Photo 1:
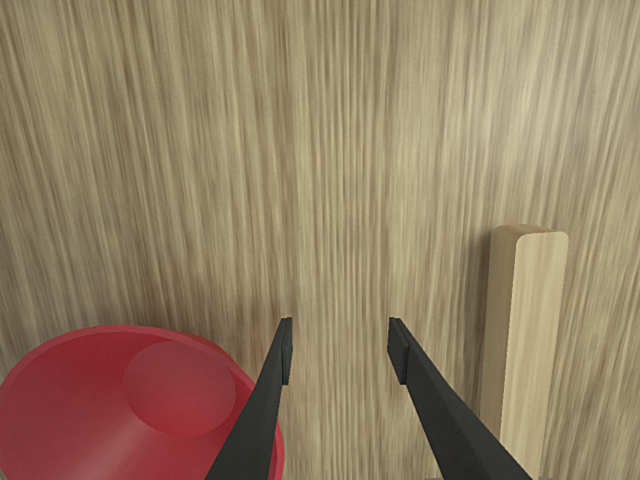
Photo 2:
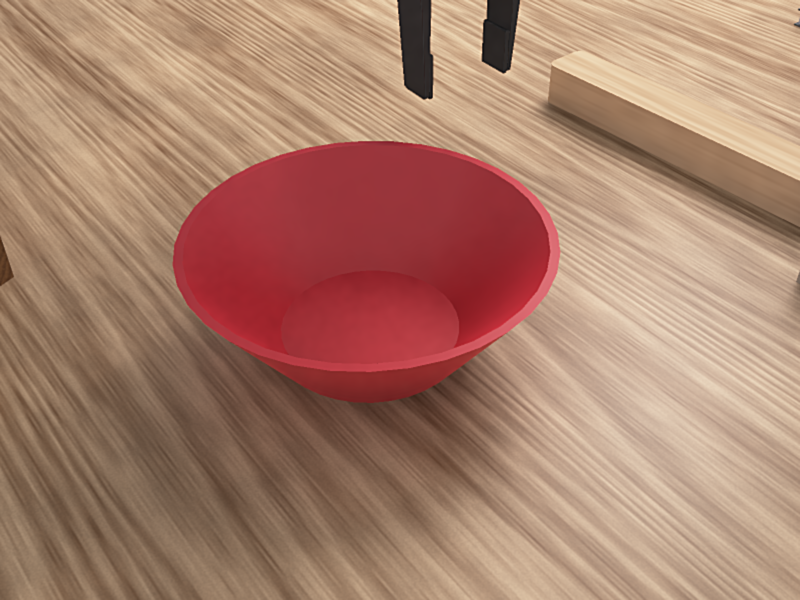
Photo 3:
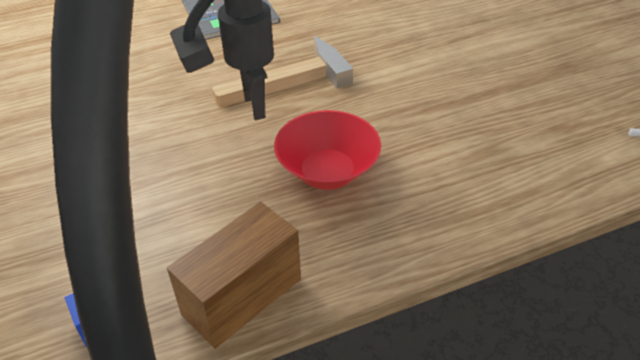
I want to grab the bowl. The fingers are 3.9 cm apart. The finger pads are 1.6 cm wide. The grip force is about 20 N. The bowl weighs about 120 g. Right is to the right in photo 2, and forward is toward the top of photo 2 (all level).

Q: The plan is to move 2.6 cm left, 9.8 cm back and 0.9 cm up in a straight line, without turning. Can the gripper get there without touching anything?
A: Yes.
